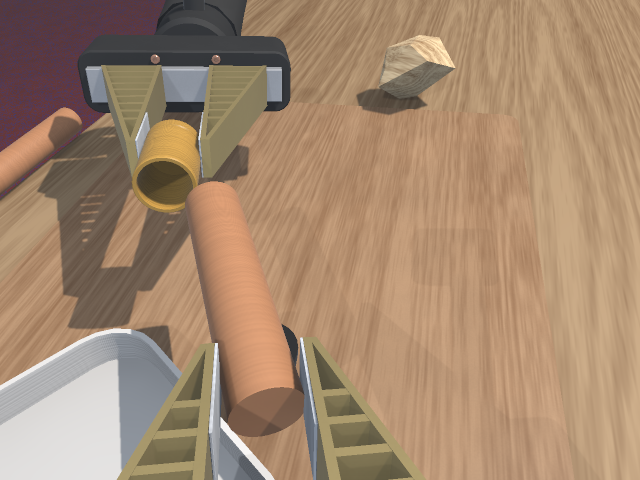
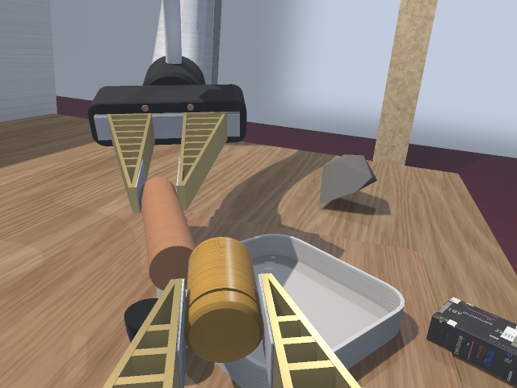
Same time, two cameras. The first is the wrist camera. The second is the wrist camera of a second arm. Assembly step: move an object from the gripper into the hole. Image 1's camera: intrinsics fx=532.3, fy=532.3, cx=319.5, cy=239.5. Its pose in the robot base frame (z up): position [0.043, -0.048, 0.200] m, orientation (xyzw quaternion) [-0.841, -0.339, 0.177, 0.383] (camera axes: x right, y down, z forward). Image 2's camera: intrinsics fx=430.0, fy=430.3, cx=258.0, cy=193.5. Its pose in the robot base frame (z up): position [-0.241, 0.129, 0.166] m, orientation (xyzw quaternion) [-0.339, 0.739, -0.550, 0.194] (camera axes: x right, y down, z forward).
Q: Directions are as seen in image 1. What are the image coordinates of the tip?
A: (212, 204)
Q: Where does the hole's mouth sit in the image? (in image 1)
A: (164, 185)
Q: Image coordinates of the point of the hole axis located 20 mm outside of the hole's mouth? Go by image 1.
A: (158, 212)
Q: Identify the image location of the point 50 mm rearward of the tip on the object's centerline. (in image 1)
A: (235, 291)
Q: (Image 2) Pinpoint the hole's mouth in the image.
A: (220, 263)
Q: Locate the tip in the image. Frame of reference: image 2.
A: (175, 269)
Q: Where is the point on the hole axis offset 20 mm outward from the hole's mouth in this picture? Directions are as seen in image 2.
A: (219, 237)
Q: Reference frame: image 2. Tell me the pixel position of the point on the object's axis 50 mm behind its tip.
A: (165, 222)
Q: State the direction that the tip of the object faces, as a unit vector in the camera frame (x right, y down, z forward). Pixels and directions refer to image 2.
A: [0.28, 0.32, -0.90]
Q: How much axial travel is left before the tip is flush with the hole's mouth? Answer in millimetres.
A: 5.9 mm
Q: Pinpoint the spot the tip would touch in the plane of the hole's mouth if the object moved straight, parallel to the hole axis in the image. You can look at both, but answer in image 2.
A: (174, 278)
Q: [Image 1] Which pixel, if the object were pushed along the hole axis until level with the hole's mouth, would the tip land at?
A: (213, 196)
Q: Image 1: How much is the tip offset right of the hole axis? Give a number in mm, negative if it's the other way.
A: 19.0
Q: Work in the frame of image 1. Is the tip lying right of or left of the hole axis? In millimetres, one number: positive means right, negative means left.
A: 19.0
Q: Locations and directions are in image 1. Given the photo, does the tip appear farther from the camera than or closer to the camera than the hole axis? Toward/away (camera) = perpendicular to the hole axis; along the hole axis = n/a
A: farther
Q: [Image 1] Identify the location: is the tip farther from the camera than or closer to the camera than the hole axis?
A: farther
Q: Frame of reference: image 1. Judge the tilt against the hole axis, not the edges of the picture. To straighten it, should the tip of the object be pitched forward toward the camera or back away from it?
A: The tip should be pitched back away from the camera.
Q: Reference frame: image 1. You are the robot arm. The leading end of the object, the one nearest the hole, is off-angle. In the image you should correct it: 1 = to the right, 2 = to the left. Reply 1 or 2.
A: 1
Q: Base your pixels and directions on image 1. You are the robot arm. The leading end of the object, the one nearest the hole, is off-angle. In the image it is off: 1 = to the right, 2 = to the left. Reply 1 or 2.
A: 2
